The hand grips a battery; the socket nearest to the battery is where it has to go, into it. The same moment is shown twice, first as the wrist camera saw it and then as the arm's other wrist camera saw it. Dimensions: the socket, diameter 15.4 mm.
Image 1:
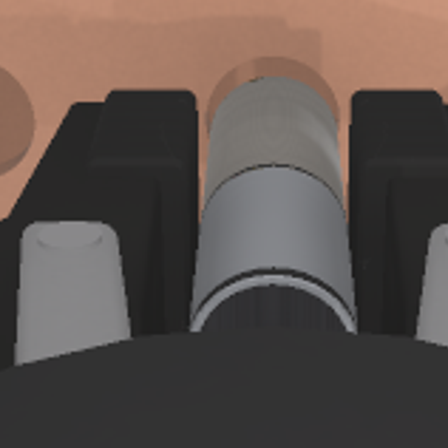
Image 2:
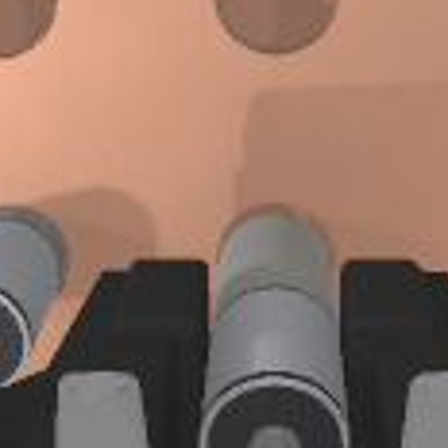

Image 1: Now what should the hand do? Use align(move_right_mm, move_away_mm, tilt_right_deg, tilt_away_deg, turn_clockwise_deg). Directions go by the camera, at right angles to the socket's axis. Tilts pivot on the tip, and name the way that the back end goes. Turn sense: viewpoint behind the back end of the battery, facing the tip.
align(-0.1, -0.3, 0, 0, 0)
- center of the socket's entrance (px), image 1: (272, 120)
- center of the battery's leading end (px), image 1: (273, 135)
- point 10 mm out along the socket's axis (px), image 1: (272, 152)
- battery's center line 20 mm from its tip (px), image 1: (273, 207)
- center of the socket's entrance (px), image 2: (275, 257)
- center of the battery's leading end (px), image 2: (274, 265)
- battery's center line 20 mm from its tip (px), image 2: (274, 325)
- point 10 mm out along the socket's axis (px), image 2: (275, 284)
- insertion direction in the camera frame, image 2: [0.00, -0.43, 0.90]
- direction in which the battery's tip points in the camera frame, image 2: [0.00, -0.43, 0.90]
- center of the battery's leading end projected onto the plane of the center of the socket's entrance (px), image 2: (274, 255)
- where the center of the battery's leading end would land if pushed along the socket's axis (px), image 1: (273, 122)
